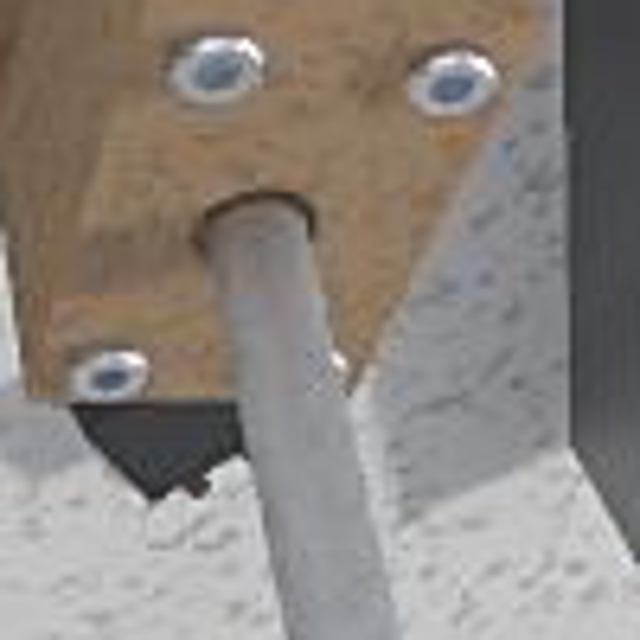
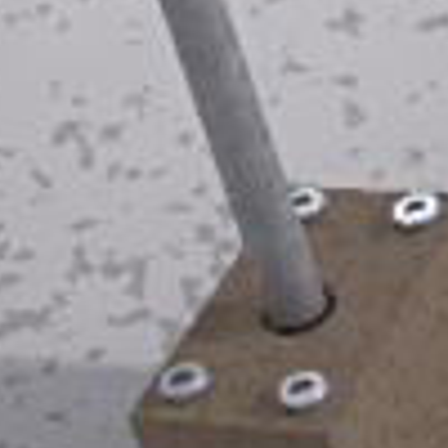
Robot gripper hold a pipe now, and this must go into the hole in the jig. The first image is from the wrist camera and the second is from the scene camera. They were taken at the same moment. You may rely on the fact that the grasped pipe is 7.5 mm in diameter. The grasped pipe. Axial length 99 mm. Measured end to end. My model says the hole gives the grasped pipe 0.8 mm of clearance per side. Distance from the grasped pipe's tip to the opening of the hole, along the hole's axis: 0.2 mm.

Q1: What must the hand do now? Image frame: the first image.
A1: It's lined up and straight, so guide it straight in.
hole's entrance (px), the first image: (254, 233)
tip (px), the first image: (255, 234)
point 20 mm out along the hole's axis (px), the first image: (303, 452)
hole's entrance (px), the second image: (298, 309)
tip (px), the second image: (297, 308)
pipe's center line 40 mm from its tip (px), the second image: (206, 44)
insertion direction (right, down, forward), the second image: [0.25, 0.85, 0.46]
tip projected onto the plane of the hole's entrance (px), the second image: (298, 309)
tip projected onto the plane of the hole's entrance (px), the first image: (255, 232)
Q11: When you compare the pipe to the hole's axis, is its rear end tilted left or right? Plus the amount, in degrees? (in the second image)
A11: left, 0.1°
